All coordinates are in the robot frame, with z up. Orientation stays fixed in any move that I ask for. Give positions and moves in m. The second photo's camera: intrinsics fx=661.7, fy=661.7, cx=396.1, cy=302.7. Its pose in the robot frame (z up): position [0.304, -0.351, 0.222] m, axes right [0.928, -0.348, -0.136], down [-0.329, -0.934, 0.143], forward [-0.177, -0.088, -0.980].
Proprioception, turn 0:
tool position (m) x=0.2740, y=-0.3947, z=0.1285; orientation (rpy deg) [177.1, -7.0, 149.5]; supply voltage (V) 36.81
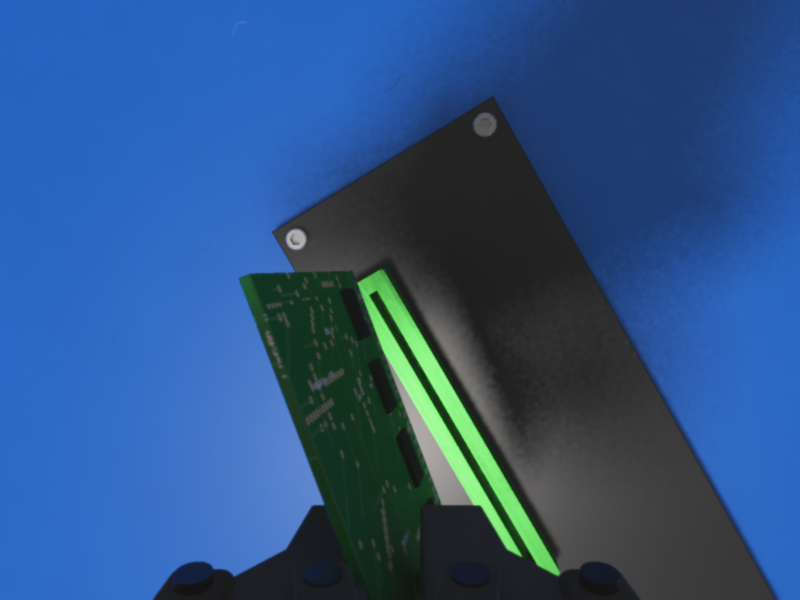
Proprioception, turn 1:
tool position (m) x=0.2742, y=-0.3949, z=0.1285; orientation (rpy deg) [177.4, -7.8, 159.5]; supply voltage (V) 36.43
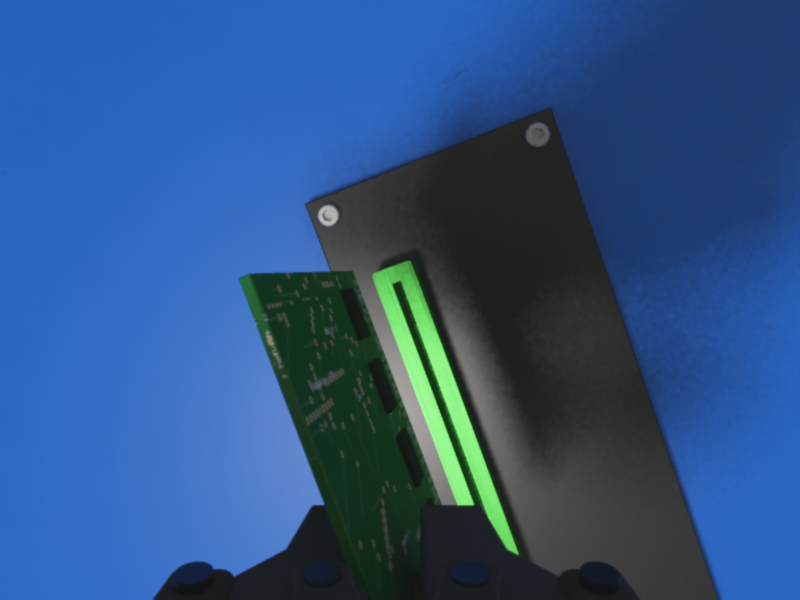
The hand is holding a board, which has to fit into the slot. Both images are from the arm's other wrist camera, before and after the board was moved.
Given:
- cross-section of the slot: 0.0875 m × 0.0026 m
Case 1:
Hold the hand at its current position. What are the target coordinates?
x=0.2742, y=-0.3949, z=0.1285
